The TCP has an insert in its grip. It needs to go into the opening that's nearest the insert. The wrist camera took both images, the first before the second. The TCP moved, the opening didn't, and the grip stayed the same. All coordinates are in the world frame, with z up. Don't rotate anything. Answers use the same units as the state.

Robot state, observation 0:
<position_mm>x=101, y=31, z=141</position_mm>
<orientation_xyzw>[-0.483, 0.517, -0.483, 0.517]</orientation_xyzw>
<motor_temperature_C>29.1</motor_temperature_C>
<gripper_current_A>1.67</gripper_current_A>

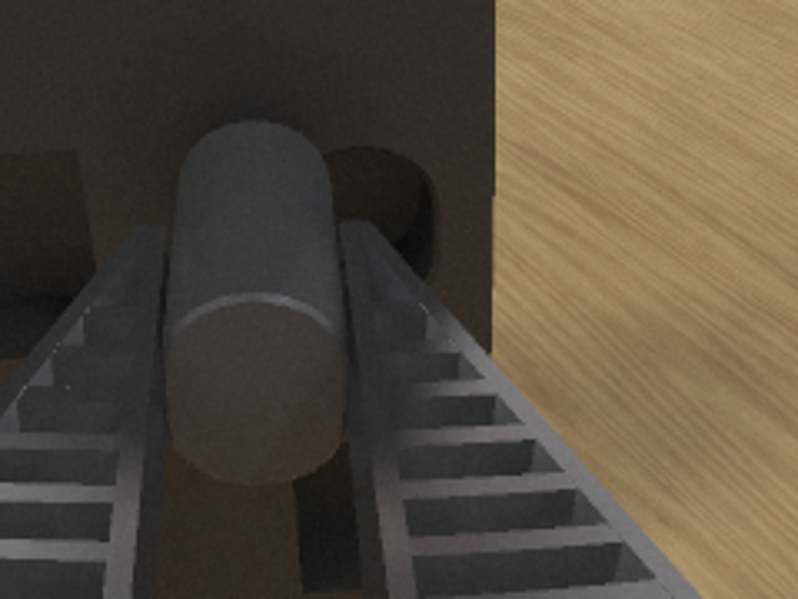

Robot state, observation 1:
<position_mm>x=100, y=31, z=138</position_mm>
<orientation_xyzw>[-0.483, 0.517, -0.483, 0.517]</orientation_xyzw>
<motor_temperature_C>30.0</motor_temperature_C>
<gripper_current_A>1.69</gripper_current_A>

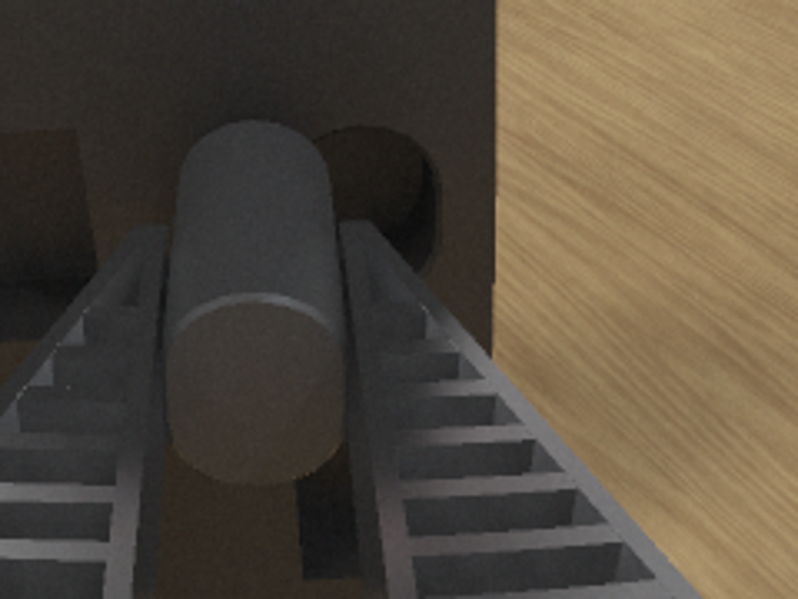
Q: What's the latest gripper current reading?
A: 1.69 A
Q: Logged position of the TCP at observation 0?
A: x=101, y=31, z=141
